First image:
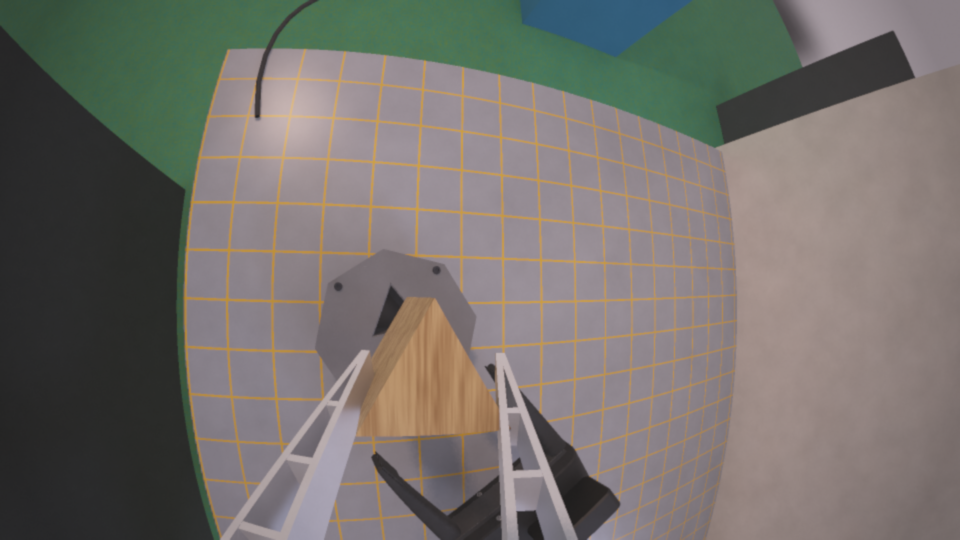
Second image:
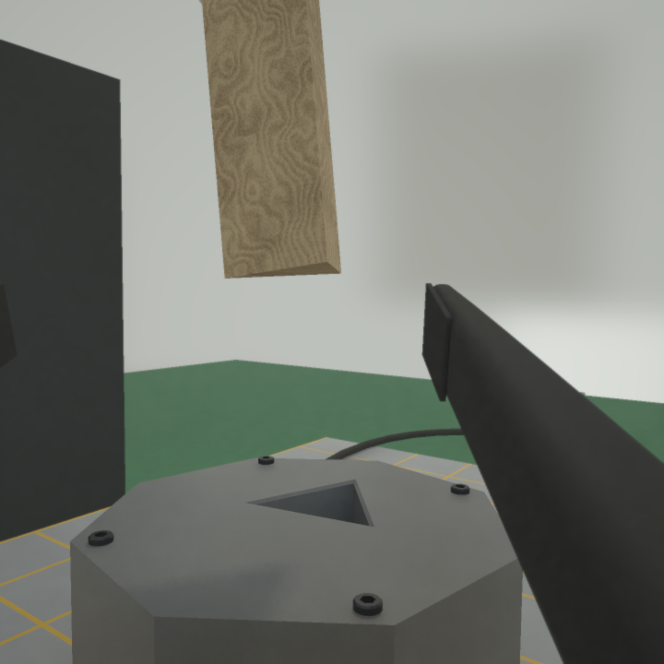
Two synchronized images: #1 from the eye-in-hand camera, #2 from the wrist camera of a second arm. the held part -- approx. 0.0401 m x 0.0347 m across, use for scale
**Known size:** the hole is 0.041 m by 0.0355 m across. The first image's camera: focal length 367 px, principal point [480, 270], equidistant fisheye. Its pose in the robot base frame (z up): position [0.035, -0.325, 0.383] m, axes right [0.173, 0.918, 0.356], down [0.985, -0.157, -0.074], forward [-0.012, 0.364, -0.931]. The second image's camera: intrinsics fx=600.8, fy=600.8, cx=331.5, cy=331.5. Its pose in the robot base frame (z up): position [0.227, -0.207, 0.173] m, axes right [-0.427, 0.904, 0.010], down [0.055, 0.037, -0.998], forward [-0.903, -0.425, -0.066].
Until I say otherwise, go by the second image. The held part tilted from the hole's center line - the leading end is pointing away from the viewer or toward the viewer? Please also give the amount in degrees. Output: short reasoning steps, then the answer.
If it were straight, the held part would be seen about 92° from end-on
It's seen about 96° from end-on
Its rear end leans 96 - 92 = 4° away from the viewer, so its leading end points toward the viewer
Answer: 4° toward
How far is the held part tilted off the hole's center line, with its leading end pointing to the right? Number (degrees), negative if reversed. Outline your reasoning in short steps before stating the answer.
Leading end at [297, 271]
50 mm back along its center line: [284, 108]
If it were straight, that would be at [298, 105]
The difference has a component of 14.7 px to the left
At about 3.3 px/mm, that's 14.7 / 3.3 = 4.5 mm
Its rear end leans asin(4.5 / 50) = 5° that way, so its leading end points to the right
Answer: 5
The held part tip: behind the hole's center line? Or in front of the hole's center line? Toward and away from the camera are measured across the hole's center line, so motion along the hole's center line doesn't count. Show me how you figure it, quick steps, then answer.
Leading end at [297, 271], hole at [324, 501]
Gap along the axis ≈ 73.5 mm
Pushed straight in, it lands at [296, 506]
Its miss has a component of 4.9 px toward the viewer
Scale that way ≈ 1.1 px/mm
Offset = 4.9 / 1.1 = 4.5 mm
Answer: in front
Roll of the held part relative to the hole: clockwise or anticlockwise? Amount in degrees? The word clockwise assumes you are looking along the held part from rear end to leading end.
11° clockwise
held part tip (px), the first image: [406, 337]
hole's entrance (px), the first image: [396, 315]
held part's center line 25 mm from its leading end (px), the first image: [409, 343]
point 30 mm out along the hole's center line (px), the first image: [402, 317]
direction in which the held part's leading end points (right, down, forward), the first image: [-0.25, 0.07, 0.96]
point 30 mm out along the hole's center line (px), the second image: [325, 409]
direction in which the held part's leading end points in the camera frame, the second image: [0.08, 1.00, 0.01]
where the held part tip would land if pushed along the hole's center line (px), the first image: [390, 327]
